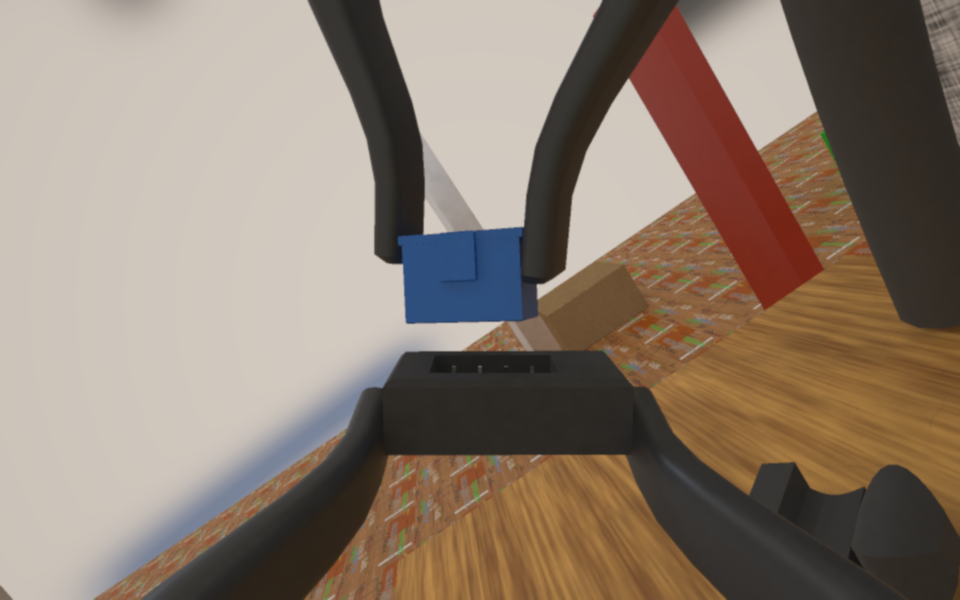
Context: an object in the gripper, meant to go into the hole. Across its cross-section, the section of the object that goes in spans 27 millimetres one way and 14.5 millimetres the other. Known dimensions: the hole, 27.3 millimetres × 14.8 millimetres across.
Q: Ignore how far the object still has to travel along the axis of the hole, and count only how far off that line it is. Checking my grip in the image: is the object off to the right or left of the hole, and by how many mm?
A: Left, 4.4 mm
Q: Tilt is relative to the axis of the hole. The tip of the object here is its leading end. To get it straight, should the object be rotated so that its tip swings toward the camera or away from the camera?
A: Away from the camera
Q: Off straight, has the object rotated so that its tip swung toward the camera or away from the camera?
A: Toward the camera
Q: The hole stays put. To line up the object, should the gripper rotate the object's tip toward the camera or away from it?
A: Rotate the tip 8° away from the camera.
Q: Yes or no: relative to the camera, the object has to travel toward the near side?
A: Yes
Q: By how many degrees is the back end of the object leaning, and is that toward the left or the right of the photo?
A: 2°, toward the left.
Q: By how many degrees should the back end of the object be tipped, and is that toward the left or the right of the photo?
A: 2°, toward the right.
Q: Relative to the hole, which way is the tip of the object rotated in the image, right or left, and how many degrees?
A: Right, 2 degrees
